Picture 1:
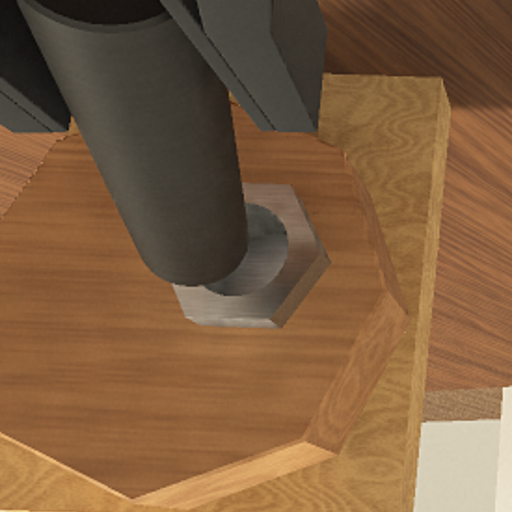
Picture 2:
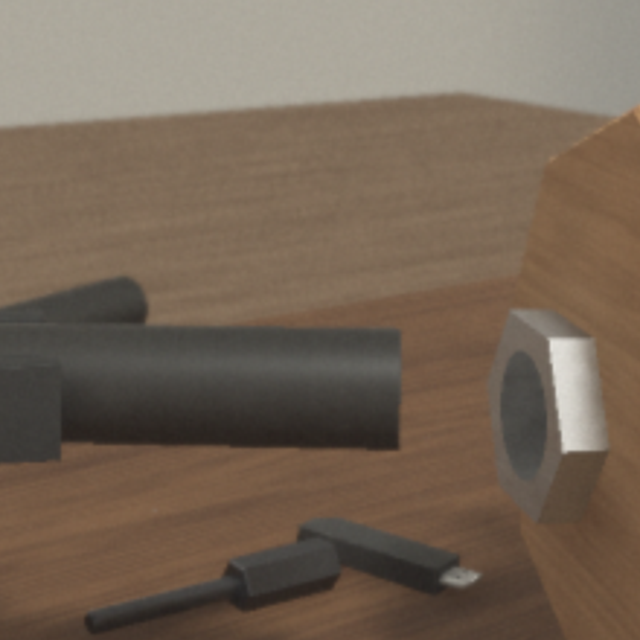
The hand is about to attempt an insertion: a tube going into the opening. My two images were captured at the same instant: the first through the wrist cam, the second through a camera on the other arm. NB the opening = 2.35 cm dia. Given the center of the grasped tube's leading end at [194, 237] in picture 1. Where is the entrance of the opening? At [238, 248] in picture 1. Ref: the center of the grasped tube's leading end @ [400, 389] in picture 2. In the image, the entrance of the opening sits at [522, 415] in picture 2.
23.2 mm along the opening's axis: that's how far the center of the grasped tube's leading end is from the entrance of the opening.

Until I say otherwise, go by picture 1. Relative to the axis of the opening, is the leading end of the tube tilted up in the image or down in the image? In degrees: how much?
2° down

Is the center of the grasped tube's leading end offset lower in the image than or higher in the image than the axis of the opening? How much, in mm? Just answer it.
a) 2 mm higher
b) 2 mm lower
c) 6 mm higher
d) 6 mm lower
d

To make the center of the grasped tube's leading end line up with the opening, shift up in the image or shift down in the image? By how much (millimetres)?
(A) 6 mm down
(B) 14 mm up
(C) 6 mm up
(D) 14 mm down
C
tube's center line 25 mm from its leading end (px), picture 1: [179, 189]
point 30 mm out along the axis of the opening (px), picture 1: [183, 200]
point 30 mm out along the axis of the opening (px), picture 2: [362, 420]
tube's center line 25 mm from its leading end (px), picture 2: [260, 386]
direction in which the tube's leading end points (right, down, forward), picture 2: [0.99, 0.01, -0.11]
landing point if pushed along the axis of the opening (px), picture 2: [524, 385]
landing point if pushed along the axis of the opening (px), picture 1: [236, 271]
